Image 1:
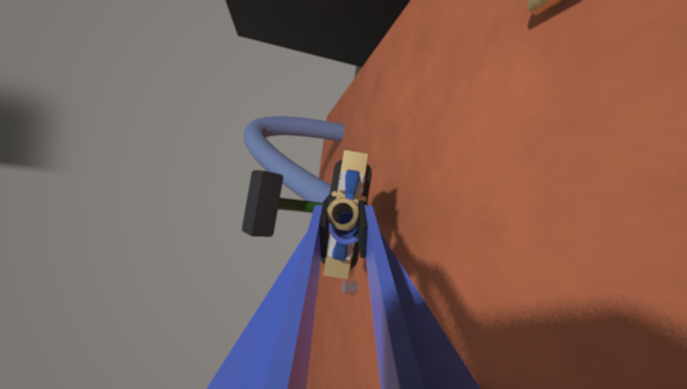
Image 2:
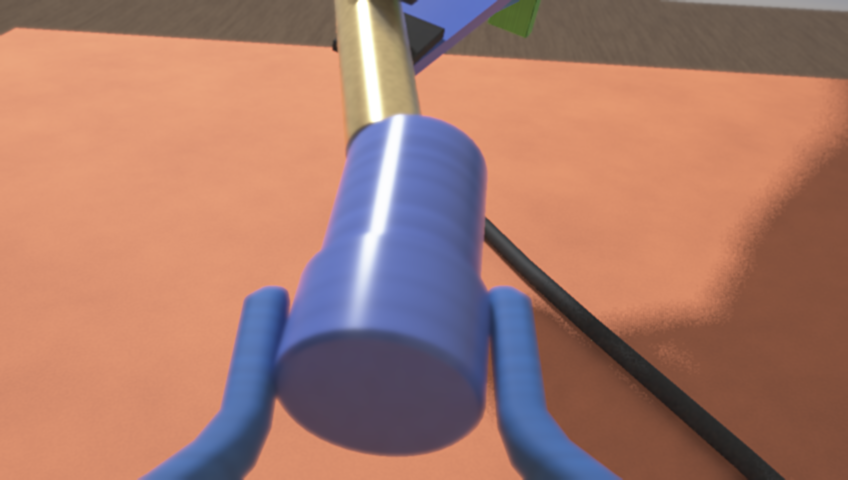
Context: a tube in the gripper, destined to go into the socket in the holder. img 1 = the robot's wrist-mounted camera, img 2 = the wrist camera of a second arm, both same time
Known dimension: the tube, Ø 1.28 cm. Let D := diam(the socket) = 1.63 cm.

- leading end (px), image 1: [346, 219]
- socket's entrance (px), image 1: [346, 226]
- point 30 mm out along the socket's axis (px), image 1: [346, 239]
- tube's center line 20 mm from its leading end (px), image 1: [345, 217]
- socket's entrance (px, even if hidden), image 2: [416, 173]
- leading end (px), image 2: [386, 151]
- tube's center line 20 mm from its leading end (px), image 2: [377, 74]
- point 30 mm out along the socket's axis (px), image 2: [434, 67]
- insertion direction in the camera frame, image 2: [-0.11, 0.69, -0.72]
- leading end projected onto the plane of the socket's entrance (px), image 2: [383, 166]
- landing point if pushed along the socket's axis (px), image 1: [346, 218]

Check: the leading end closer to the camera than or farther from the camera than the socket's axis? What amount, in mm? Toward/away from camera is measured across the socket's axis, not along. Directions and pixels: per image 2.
0.1 mm closer

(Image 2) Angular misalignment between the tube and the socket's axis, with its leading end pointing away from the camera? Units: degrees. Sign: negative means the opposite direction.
1.5

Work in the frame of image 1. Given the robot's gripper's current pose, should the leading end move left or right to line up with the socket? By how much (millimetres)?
0.1 mm right

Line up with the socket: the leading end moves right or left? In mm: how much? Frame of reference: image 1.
0.1 mm right
